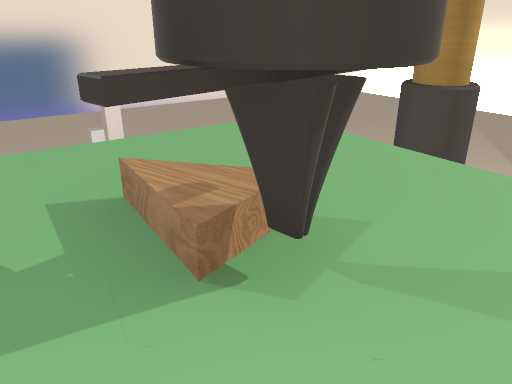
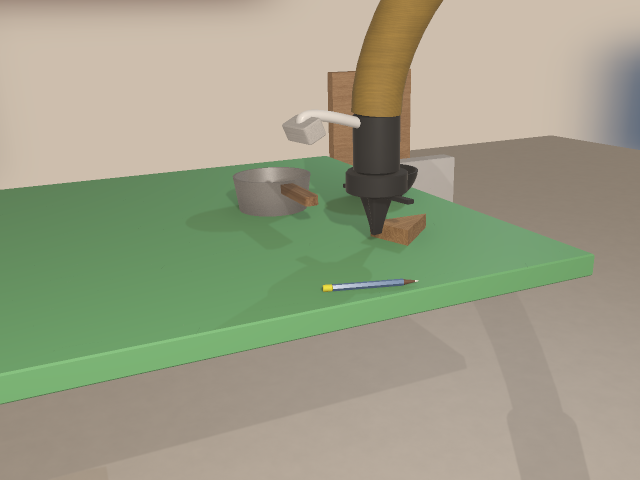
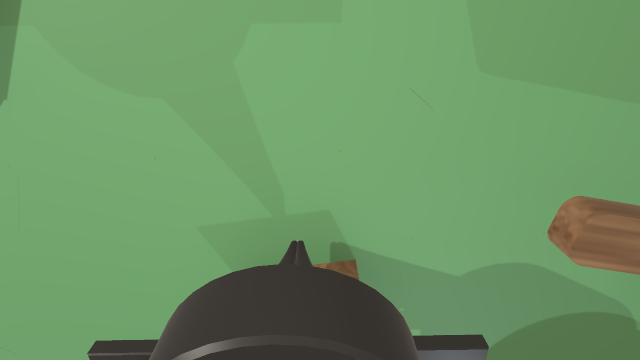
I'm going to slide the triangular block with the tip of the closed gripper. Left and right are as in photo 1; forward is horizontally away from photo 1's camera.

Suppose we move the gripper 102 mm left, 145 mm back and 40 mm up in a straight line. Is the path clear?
No.
